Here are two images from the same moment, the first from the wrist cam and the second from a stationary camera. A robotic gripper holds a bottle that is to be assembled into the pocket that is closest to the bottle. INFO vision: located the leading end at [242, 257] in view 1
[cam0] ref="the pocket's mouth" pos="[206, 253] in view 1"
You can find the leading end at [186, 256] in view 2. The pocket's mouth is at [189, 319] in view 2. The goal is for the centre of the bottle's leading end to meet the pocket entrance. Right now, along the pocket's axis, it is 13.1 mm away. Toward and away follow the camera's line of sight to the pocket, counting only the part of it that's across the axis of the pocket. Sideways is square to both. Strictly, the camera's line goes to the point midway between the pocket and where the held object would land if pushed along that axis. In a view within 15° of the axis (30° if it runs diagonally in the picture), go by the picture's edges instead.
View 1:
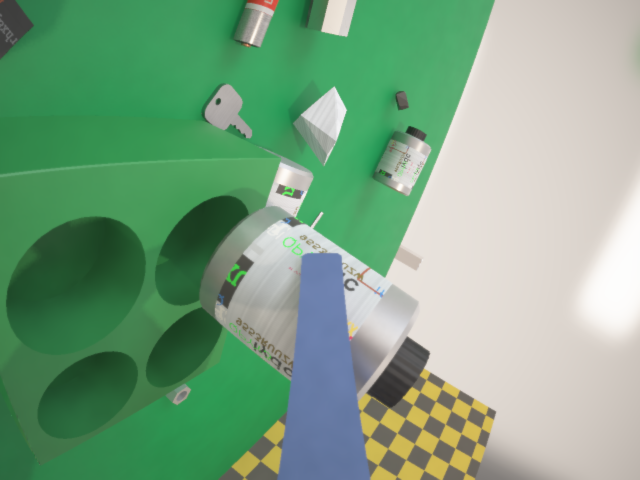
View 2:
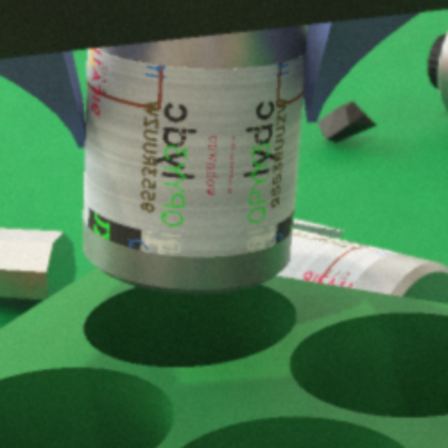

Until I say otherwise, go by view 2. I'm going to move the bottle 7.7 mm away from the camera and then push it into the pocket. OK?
Not yet. That move goes the wrong way. Swing the bottle's tail end 7 degrees left, pivoting on its leading end. Move the bottle 7.7 mm towards the camera. Then guide it straight in.
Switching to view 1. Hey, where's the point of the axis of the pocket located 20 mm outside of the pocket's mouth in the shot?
[241, 279]
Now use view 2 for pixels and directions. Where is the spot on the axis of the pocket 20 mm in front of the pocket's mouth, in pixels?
[183, 241]
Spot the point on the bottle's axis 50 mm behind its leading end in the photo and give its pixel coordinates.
[196, 54]
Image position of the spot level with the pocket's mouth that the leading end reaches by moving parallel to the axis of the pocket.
[190, 306]
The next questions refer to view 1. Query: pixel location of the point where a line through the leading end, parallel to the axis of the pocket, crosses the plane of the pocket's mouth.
[219, 241]
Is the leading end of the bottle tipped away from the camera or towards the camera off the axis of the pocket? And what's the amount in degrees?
towards, 6 degrees
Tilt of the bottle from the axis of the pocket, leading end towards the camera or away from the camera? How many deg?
towards, 6 degrees
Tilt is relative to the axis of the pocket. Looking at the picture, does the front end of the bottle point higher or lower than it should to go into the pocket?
higher
